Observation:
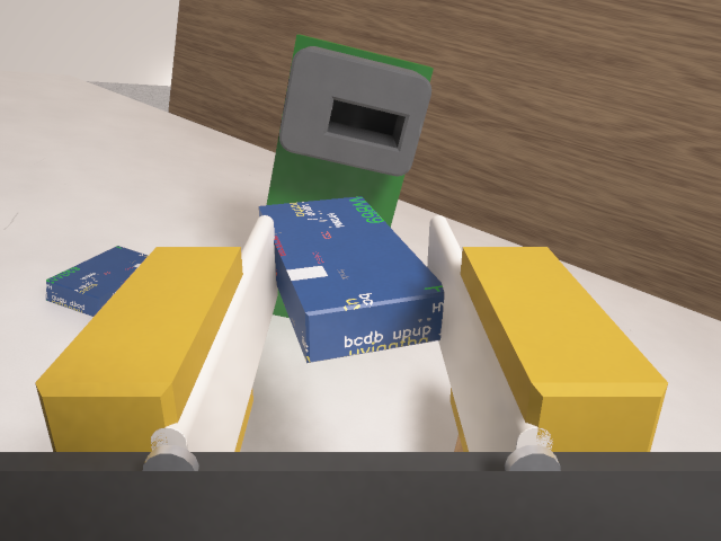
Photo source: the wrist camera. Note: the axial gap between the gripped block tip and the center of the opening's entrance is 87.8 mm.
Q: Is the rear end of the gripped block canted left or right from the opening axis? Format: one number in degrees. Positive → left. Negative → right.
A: -17
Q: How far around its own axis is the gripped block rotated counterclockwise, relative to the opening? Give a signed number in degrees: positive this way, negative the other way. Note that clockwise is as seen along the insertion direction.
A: 13
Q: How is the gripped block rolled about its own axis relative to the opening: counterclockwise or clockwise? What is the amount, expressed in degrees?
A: 13 deg counterclockwise
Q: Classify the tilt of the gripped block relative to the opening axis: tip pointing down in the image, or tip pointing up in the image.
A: Up
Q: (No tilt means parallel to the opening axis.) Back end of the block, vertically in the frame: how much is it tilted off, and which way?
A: 4°, down
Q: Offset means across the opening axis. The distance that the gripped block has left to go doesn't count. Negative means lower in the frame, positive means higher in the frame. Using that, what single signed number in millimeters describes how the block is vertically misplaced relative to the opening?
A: -11 mm
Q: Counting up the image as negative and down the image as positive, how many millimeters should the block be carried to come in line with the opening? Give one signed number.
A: -11 mm
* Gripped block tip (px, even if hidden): [311, 219]
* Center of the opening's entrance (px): [366, 124]
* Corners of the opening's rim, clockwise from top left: [333, 99], [405, 117], [397, 148], [326, 132]
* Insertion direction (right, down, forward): [0.00, -0.39, 0.92]
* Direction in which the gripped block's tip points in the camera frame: [-0.29, -0.44, 0.85]
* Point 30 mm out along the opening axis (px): [368, 137]
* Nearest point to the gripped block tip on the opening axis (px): [374, 177]
